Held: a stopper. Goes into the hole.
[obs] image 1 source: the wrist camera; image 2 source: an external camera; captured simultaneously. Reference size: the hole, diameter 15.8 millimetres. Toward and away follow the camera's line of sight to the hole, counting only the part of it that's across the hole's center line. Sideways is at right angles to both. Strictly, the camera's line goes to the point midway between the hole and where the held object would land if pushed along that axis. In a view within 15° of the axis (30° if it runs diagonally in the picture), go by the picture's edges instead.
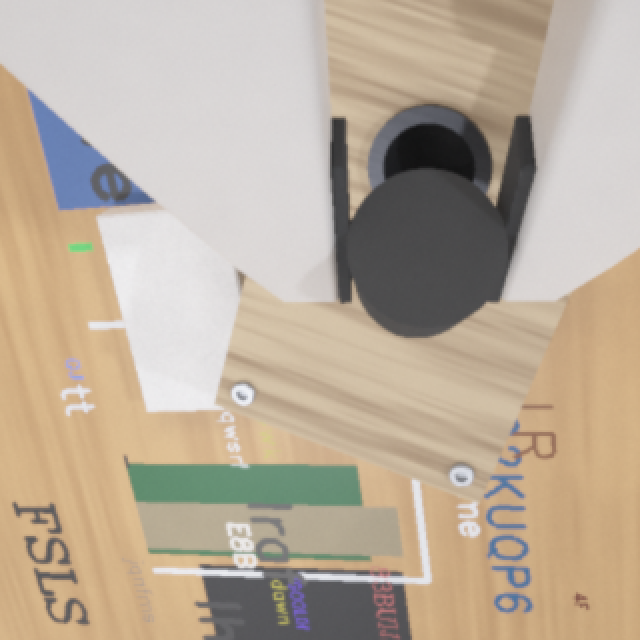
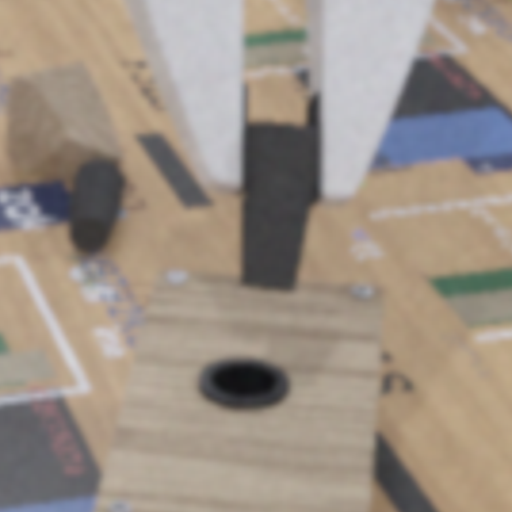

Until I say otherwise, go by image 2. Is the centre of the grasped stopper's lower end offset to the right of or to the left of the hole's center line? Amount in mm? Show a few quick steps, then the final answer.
Tip at (267, 288), hole at (244, 380)
Gap along the axis ≈ 29.9 mm
Pushed straight in, it lands at (262, 404)
Its miss has a component of 19.4 px right
Scale that way ≈ 4.42 px/mm
Offset = 19.4 / 4.42 = 4.4 mm
So: 4.4 mm right
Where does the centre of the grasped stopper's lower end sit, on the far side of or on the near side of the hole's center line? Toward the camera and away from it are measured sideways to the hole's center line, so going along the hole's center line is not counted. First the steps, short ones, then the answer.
Image 2: tip at (267, 288), hole at (244, 380)
Image 1: tip at (410, 295), hole at (428, 169)
Let g be the gap along the axis, d the offset away from image 2's camera, and s the offset to the right in image 2
s ≈ 4.4 mm
In image 2 it looks 20.4 mm out along the axis: 0.86 g + 0.51 d = 20.4
In image 1 it looks 16.3 mm out along the axis: 0.27 g - 0.92 d - 0.27 s = 16.3
Solving: g = 29.8 mm, d = -10.3 mm
So: near side
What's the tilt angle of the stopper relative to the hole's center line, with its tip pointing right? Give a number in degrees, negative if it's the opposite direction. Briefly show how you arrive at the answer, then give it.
Tip at (267, 288)
30 mm back along its center line: (281, 154)
If it were straight, that would be at (272, 166)
The difference has a component of 8.6 px right
At about 4.64 px/mm, that's 8.6 / 4.64 = 1.9 mm
Its rear end leans asin(1.9 / 30) = 4° that way, so its tip points left
So: -4
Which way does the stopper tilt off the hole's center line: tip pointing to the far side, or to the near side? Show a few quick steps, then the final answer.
If it were straight, the stopper would be seen about 62° from end-on
It's seen about 93° from end-on
Its rear end leans 93 - 62 = 31° to the far side, so its tip points to the near side
So: near side
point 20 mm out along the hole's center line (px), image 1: (409, 201)
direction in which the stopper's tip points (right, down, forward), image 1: [0.02, 0.11, 0.99]
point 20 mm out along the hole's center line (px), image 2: (247, 304)
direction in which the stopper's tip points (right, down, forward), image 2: [-0.12, 0.99, -0.07]
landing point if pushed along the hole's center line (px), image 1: (438, 232)
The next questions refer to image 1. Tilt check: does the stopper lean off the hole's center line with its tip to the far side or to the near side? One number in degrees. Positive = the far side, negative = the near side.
31
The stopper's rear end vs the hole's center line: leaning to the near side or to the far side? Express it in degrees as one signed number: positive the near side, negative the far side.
31
